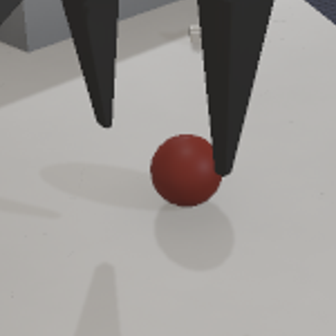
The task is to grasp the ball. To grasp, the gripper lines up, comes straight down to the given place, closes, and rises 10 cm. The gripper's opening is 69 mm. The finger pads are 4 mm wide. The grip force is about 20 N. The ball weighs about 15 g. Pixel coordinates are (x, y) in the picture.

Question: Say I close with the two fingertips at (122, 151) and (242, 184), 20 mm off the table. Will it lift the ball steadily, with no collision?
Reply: Yes.
